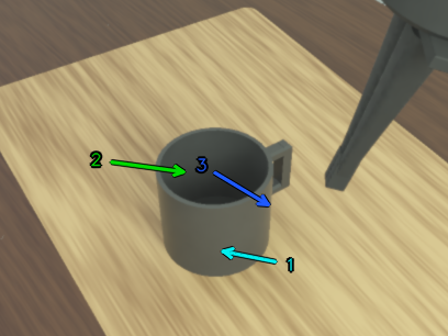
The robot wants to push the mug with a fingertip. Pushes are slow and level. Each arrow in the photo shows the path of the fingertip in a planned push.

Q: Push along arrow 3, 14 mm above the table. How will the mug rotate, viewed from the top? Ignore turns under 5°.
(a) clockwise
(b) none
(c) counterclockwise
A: a
